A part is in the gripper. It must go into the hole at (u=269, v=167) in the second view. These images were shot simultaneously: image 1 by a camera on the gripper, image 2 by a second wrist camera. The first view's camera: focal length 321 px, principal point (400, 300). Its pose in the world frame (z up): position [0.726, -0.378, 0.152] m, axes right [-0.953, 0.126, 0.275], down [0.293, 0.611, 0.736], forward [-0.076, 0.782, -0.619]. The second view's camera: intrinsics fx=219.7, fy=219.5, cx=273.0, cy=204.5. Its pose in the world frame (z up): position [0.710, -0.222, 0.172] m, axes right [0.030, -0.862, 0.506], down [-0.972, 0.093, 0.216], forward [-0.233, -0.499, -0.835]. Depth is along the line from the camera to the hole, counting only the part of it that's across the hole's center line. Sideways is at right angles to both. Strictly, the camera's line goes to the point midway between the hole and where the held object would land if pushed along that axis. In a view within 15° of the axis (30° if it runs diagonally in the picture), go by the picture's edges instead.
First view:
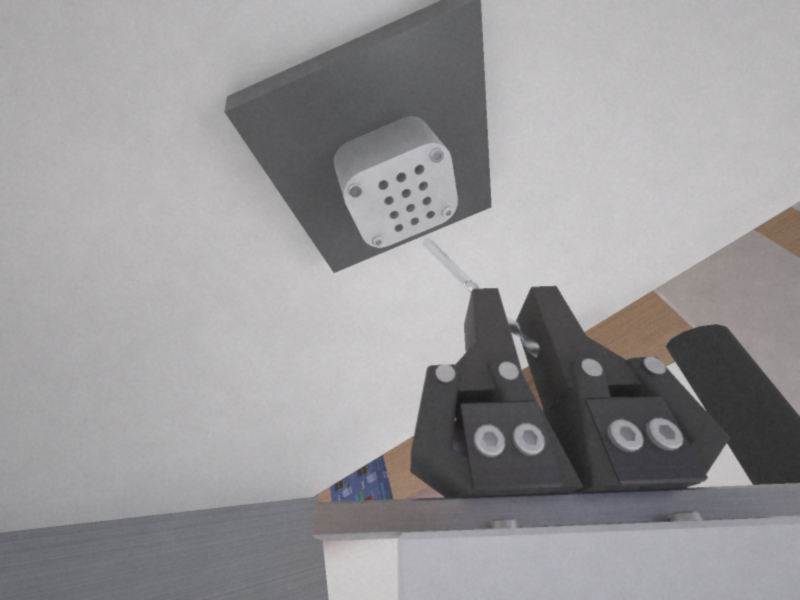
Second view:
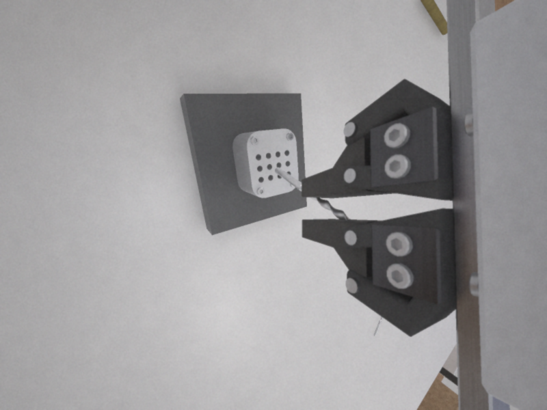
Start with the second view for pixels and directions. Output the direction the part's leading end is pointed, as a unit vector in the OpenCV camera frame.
[-0.47, -0.46, 0.76]

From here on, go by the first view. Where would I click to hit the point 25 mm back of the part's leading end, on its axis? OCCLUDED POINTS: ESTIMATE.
(465, 280)

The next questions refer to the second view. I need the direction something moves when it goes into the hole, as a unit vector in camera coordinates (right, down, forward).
[-0.51, -0.22, 0.83]

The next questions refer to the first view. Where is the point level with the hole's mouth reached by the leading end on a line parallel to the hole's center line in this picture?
(412, 216)

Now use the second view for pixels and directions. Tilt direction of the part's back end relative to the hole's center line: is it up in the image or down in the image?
Down

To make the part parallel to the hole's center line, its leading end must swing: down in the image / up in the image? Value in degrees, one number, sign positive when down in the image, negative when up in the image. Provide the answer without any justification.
15

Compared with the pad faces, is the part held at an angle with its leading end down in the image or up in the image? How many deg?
29° up

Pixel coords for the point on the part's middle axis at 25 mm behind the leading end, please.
(300, 186)

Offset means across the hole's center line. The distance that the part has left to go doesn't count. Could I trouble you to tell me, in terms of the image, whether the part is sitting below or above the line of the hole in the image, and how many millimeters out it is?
Below, 1 mm

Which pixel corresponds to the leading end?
(277, 170)

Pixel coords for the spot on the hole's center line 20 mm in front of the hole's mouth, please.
(286, 169)

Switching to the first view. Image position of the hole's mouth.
(410, 208)

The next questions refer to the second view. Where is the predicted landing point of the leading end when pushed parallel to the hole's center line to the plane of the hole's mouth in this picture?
(263, 167)

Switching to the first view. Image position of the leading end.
(425, 241)

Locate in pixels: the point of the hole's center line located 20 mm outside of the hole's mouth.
(426, 237)

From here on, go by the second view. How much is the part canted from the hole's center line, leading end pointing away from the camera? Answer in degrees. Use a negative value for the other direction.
-1

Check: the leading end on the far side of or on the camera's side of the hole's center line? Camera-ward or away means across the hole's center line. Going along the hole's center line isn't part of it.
Camera's side

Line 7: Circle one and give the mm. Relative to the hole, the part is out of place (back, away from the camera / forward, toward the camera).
Forward, toward the camera, 4 mm
